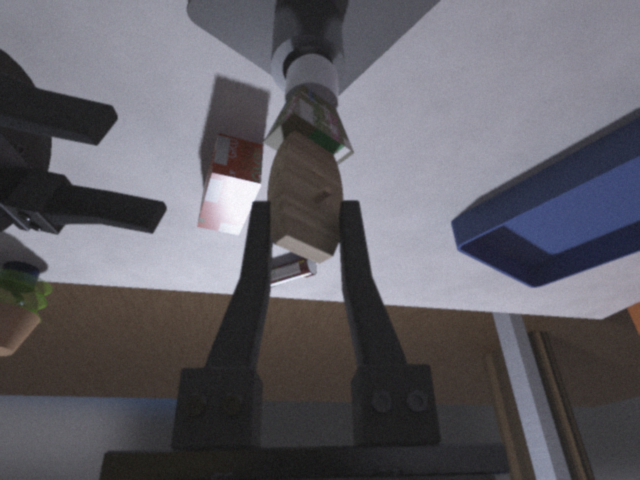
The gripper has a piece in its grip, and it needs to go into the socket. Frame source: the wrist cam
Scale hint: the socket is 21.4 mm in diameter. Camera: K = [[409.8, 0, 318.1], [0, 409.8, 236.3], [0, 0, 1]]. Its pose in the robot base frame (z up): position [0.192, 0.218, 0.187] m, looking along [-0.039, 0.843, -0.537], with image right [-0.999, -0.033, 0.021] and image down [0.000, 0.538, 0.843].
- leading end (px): (312, 73)
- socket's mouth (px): (308, 70)
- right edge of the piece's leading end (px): (334, 74)
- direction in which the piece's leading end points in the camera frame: [0.02, -0.84, 0.54]
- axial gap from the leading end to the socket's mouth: 5.4 mm
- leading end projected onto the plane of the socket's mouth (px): (312, 65)
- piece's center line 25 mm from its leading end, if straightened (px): (313, 116)

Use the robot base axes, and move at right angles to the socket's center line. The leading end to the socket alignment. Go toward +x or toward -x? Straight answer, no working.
+x

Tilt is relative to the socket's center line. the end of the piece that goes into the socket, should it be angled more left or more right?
left

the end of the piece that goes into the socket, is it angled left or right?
right

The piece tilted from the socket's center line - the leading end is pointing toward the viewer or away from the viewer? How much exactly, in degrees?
0.1 deg toward

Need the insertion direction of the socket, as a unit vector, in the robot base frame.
[0.00, 0.00, -1.00]

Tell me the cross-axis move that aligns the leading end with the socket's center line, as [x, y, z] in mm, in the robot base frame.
[1.8, 2.1, 0.0]

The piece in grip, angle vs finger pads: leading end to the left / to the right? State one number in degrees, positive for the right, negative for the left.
2.5

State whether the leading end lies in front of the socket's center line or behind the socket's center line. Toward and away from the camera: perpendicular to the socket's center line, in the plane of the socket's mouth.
in front

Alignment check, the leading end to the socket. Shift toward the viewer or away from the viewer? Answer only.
away
